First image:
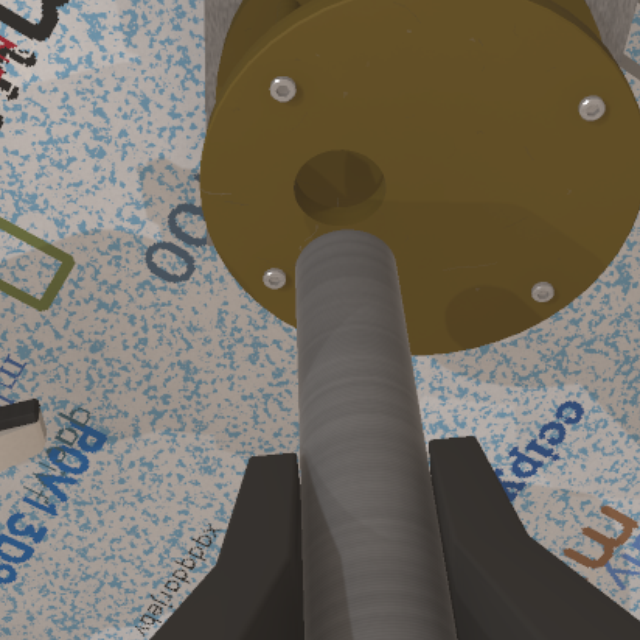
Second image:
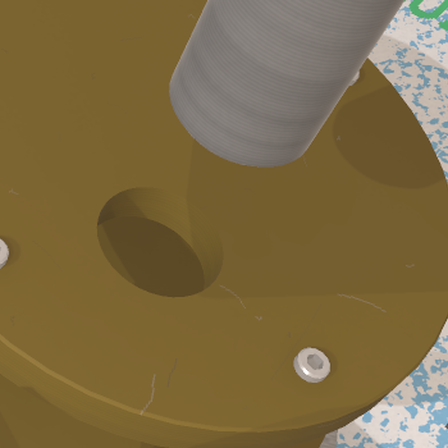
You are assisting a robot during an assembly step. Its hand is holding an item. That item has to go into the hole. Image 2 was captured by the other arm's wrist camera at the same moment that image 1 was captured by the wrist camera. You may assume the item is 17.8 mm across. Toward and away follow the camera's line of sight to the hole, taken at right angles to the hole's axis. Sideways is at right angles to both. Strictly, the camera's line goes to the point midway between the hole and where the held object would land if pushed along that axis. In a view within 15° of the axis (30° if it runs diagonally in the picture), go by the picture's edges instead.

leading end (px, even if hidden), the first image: [345, 266]
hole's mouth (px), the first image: [339, 189]
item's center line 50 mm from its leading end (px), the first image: [367, 499]
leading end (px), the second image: [237, 115]
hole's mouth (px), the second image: [160, 240]
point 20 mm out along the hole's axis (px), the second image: [222, 138]
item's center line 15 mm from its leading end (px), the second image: [296, 10]
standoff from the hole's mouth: 23 mm
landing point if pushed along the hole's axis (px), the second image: [164, 237]
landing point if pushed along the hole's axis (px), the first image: [343, 190]

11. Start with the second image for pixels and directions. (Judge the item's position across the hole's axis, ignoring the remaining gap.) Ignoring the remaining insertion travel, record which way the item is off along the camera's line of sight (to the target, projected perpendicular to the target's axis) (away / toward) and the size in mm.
Away, 1 mm

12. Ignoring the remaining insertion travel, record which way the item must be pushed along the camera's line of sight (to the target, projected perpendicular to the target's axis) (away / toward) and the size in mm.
Toward, 1 mm

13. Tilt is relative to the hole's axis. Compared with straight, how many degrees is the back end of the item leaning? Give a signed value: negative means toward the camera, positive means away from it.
+2.1°

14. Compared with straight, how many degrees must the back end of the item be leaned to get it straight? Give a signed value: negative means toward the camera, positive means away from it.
-2.1°

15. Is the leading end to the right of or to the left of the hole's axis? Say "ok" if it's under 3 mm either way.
ok
